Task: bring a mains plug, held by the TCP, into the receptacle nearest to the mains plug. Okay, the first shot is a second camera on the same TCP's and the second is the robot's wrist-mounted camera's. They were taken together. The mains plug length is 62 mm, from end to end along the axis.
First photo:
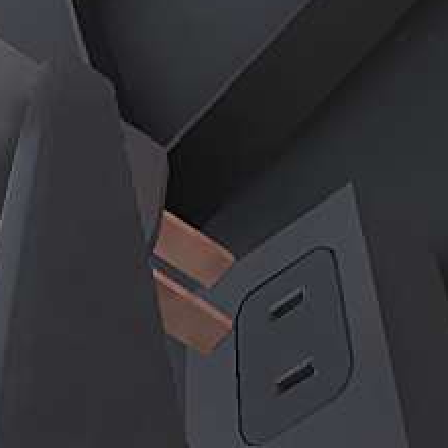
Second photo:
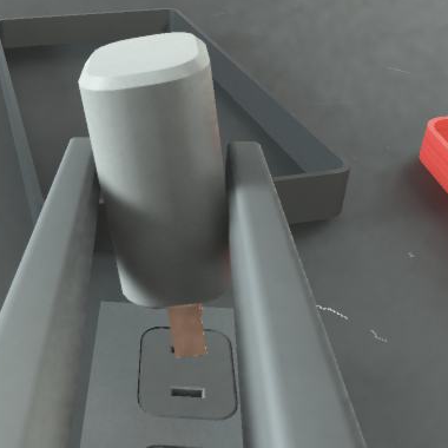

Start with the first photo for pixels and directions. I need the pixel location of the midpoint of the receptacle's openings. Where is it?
(289, 339)
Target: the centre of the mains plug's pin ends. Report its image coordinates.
(222, 305)
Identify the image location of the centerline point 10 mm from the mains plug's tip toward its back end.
(165, 267)
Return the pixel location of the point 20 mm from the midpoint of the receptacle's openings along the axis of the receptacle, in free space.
(195, 261)
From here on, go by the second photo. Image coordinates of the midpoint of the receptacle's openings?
(186, 369)
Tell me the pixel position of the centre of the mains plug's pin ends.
(189, 334)
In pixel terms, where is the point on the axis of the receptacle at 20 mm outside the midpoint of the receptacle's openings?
(191, 302)
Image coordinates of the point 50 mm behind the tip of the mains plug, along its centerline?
(152, 114)
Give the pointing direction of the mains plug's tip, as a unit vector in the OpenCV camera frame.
[0.18, 0.90, 0.39]
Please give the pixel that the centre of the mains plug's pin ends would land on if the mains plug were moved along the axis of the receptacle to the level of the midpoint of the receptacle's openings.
(186, 382)
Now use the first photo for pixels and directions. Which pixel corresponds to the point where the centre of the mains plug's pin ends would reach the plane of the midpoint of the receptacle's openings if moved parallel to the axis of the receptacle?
(290, 361)
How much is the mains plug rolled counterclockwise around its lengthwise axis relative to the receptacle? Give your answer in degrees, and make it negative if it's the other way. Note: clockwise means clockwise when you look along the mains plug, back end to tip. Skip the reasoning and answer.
1
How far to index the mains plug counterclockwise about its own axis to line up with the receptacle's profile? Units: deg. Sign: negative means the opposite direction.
-1
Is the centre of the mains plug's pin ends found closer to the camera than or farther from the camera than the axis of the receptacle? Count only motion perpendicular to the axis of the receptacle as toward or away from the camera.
closer
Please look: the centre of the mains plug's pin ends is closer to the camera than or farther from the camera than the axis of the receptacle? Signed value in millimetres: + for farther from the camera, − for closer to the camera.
-2.9
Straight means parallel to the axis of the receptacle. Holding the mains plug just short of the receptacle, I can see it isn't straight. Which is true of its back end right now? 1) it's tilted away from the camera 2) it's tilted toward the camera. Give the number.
1
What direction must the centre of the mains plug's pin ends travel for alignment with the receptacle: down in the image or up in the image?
up
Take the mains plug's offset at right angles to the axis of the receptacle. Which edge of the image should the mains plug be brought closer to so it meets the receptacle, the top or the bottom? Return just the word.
top
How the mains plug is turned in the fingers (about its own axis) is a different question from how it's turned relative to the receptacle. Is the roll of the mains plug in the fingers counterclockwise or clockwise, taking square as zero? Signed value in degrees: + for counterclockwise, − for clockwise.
1
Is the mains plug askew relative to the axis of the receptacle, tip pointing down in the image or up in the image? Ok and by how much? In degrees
up, 6 degrees
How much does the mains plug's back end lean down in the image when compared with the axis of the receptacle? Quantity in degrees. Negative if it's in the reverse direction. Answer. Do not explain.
6
